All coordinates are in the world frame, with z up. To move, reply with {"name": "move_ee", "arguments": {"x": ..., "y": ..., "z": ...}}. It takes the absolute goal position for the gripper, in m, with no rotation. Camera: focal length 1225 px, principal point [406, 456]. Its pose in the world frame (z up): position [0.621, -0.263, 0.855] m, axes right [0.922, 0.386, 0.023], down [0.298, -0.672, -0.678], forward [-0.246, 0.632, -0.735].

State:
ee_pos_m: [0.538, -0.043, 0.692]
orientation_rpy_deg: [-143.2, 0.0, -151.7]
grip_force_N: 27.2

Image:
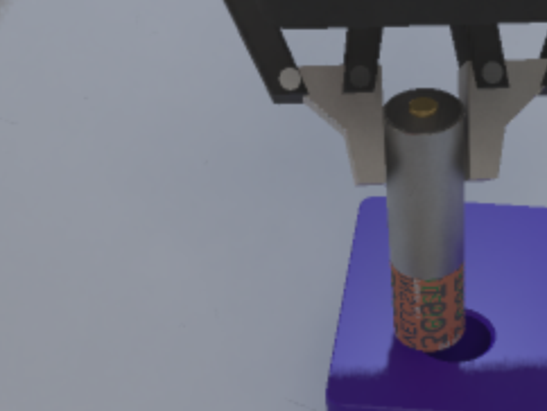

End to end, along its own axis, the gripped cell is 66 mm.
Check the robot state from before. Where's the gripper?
[0.538, -0.043, 0.692]
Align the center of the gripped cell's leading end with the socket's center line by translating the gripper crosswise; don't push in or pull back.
{"name": "move_ee", "arguments": {"x": 0.544, "y": -0.041, "z": 0.692}}
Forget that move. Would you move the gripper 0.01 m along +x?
{"name": "move_ee", "arguments": {"x": 0.548, "y": -0.043, "z": 0.692}}
